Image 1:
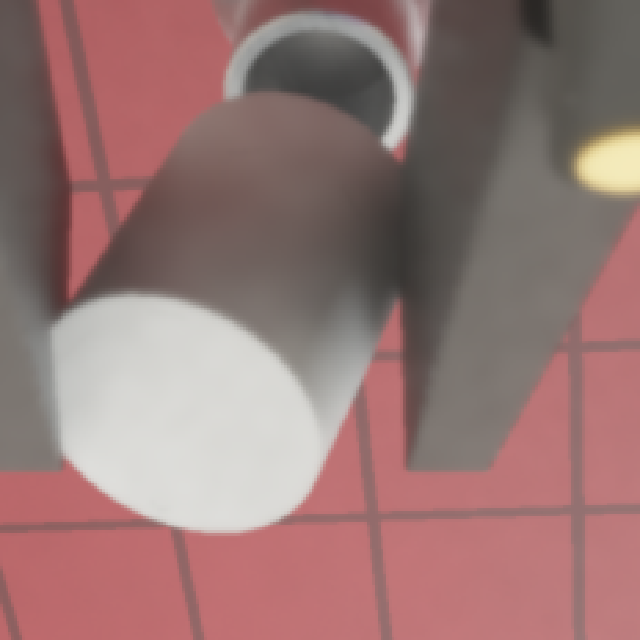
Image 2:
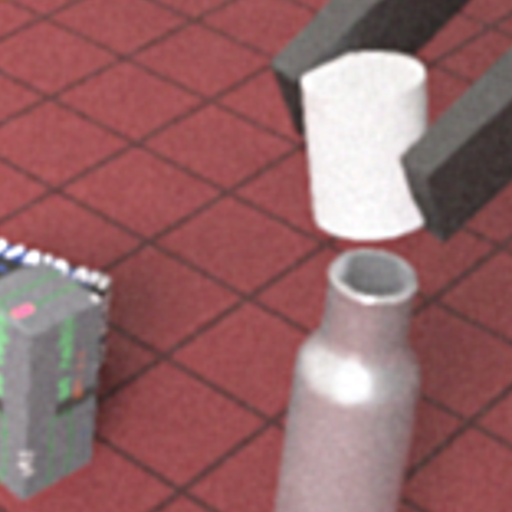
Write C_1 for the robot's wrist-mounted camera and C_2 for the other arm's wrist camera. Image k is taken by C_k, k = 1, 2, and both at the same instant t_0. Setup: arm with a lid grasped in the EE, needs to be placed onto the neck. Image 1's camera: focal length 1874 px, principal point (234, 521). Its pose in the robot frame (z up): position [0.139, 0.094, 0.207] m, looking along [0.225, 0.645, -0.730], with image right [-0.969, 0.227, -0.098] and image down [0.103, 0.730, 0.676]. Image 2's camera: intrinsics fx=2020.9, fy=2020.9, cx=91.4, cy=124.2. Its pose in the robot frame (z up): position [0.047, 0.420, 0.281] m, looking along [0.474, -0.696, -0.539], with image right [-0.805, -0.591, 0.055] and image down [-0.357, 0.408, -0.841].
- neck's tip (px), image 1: (318, 100)
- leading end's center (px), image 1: (293, 208)
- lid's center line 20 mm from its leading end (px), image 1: (199, 377)
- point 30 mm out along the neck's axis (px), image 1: (288, 333)
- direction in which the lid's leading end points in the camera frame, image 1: [0.33, -0.67, 0.67]
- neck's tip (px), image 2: (373, 274)
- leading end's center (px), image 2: (373, 212)
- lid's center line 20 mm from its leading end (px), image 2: (365, 101)
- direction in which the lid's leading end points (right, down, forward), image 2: [0.13, 0.91, 0.40]
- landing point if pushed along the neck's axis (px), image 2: (363, 274)
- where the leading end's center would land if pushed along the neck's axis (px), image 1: (305, 116)
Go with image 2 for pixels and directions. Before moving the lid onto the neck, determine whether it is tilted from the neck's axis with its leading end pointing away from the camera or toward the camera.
toward
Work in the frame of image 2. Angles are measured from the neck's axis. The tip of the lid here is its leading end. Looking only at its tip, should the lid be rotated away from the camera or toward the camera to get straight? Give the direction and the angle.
Away from the camera, 7°
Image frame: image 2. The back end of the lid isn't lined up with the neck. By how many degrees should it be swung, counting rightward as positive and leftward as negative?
+12°
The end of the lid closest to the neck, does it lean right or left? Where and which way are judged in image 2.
It leans right.
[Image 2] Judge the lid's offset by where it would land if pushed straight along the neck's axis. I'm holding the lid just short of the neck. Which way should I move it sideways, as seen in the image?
Right.
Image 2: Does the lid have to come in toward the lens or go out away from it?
out
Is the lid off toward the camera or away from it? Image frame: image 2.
toward
